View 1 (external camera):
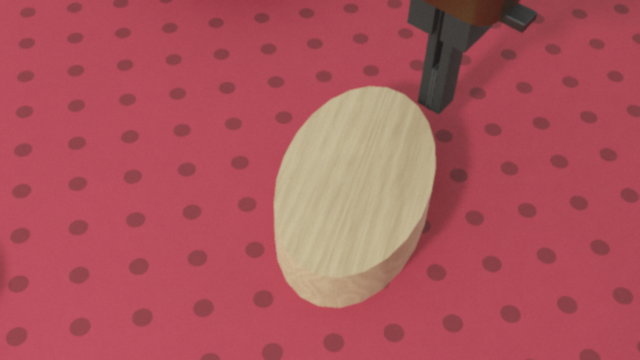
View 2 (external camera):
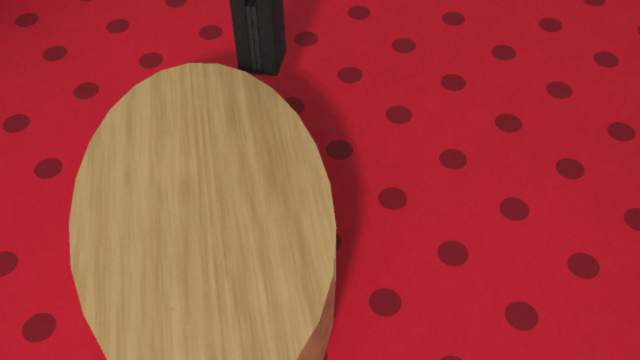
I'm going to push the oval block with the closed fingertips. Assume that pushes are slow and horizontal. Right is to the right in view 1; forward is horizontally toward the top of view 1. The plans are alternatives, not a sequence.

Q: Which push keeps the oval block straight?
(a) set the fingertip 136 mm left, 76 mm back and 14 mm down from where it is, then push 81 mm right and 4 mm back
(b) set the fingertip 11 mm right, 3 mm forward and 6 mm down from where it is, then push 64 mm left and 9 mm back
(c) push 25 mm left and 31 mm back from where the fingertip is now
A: (c)

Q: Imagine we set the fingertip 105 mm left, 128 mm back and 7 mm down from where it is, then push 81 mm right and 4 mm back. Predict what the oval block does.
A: It slides, and turns counterclockwise by about 40° (seen from above).

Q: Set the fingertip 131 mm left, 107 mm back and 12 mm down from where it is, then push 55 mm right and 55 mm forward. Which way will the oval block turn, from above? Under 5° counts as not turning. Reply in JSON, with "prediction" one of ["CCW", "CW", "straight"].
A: {"prediction": "CW"}

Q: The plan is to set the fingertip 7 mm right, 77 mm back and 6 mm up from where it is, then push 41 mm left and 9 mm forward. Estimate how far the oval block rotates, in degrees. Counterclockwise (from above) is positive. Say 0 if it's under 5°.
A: 0

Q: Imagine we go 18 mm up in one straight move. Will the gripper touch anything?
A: No.

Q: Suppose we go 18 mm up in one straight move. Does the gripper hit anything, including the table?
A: No

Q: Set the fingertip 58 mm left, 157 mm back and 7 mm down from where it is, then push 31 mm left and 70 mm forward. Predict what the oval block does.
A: It slides, and turns clockwise by about 30° (seen from above).

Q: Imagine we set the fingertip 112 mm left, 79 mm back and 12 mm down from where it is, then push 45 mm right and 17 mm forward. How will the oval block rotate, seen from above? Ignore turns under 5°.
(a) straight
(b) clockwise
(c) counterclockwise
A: b

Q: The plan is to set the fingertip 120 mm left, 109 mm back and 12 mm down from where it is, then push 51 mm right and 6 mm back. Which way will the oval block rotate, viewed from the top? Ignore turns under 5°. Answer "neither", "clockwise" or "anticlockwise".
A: anticlockwise

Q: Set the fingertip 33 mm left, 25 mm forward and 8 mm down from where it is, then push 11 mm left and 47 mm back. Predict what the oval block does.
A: It slides along with almost no turn.
